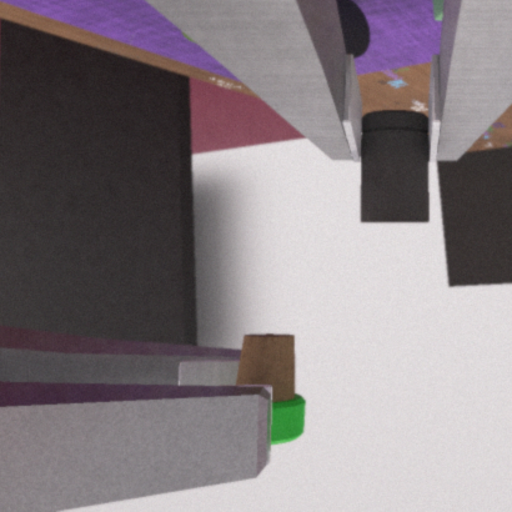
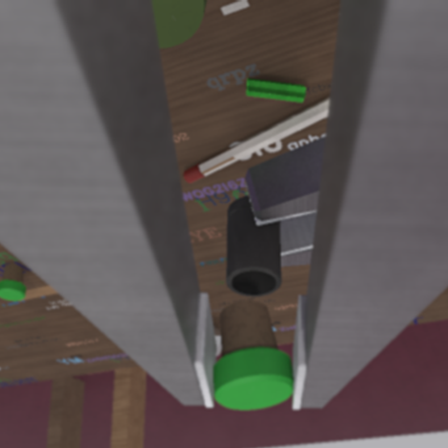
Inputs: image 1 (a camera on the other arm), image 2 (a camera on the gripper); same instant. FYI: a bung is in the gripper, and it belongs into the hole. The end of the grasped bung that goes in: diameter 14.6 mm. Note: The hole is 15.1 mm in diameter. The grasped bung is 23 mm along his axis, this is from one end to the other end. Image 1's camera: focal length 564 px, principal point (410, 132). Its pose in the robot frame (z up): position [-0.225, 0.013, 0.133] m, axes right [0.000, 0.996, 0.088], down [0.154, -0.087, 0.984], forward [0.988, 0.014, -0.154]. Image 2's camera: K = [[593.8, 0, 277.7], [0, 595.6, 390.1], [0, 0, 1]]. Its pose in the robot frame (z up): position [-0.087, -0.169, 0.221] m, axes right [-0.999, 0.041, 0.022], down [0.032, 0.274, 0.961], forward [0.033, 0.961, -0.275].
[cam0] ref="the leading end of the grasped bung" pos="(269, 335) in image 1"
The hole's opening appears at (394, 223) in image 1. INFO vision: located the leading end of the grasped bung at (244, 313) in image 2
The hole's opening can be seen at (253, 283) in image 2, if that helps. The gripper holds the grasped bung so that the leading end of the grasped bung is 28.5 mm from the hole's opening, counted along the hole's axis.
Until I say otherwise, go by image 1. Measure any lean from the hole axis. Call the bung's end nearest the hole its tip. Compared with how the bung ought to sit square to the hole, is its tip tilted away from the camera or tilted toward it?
Away from the camera
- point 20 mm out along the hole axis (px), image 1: (394, 301)
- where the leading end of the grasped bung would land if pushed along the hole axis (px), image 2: (244, 222)

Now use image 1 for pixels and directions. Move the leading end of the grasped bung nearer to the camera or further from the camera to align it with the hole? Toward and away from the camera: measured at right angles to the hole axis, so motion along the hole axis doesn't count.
nearer

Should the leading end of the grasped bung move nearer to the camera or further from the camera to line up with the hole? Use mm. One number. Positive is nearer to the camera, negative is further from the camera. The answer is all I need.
4.3
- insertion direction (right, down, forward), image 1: [0.00, -0.99, 0.15]

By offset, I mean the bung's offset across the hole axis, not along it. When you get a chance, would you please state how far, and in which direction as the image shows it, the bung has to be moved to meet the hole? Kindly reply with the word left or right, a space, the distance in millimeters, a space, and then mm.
right 31.8 mm
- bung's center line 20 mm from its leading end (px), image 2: (254, 383)
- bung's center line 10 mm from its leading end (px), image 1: (266, 377)
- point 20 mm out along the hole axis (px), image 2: (254, 338)
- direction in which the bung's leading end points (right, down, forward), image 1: [0.01, -0.96, 0.28]
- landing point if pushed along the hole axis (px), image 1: (273, 223)

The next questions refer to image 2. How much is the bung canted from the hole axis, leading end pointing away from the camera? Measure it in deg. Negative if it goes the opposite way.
1
